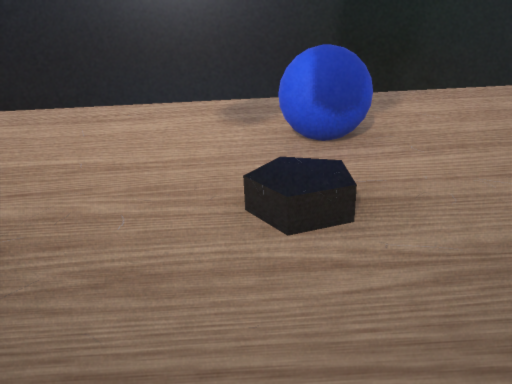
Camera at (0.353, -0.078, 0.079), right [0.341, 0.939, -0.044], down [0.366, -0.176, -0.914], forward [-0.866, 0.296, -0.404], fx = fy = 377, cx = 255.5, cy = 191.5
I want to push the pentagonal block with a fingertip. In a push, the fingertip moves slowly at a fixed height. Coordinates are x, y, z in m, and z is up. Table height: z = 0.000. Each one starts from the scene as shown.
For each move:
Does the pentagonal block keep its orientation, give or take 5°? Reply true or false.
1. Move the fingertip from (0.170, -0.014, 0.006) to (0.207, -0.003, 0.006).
false
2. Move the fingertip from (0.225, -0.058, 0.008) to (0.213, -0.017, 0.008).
true
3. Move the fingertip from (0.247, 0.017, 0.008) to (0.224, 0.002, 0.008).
true
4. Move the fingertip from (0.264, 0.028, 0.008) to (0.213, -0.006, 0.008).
true
